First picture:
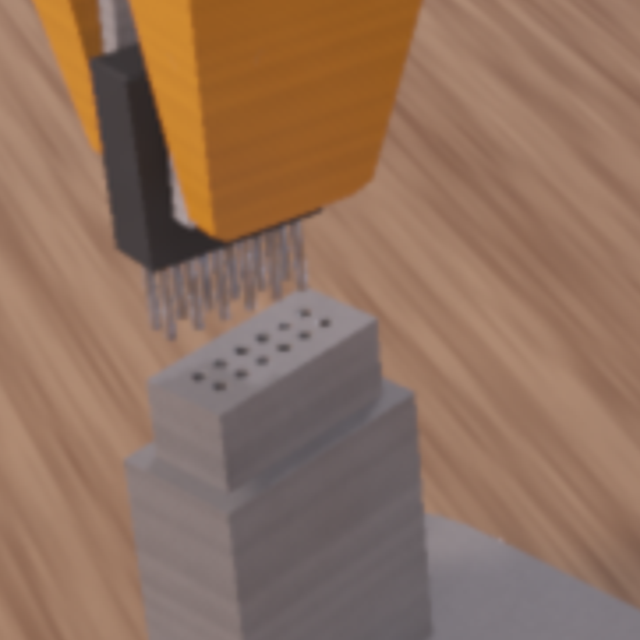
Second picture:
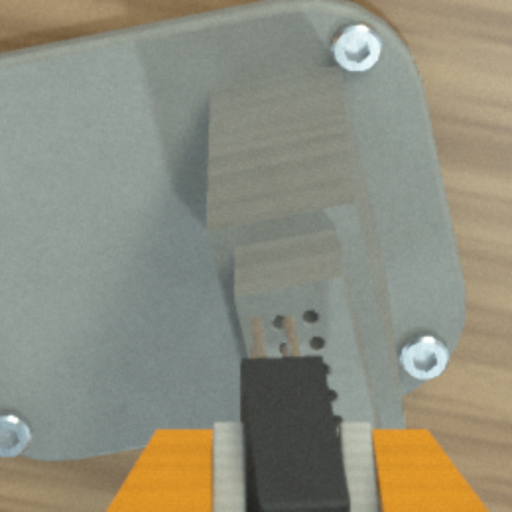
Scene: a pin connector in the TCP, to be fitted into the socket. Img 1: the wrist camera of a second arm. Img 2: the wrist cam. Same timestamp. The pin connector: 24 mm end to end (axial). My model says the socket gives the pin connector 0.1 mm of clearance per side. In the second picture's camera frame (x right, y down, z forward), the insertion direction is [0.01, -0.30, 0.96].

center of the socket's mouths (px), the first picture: [263, 348]
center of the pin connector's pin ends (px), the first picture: [230, 308]
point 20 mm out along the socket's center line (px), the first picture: [241, 144]
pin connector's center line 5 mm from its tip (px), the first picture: [223, 254]
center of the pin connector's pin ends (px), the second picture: [271, 391]
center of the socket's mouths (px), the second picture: [311, 386]
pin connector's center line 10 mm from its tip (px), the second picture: [284, 471]
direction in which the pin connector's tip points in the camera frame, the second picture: [-0.07, -0.32, 0.94]
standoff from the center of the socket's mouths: 7.6 mm
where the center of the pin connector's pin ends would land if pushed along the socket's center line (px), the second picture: [270, 337]
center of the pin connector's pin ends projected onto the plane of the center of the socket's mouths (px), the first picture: [238, 384]
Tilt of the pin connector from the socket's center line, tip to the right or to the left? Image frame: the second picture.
left
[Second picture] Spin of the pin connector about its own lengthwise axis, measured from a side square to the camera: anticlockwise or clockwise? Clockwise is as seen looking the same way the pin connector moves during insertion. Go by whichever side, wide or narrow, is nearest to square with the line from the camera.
clockwise
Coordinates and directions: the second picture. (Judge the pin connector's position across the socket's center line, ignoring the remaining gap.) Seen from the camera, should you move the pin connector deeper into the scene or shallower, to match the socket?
Deeper
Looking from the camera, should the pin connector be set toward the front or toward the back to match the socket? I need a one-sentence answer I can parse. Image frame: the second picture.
It should be set toward the back.
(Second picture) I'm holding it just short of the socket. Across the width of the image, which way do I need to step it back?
To the right.
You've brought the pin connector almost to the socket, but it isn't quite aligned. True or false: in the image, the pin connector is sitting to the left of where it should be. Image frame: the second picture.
True
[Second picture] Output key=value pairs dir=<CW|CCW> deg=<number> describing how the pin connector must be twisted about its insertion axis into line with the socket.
dir=CCW deg=12.4
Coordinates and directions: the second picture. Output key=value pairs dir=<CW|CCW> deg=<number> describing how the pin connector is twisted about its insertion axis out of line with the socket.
dir=CW deg=12.4
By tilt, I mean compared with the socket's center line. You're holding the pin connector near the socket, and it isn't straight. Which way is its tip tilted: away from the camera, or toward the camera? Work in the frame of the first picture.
toward
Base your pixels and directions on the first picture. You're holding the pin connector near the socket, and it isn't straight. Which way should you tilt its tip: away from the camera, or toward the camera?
away
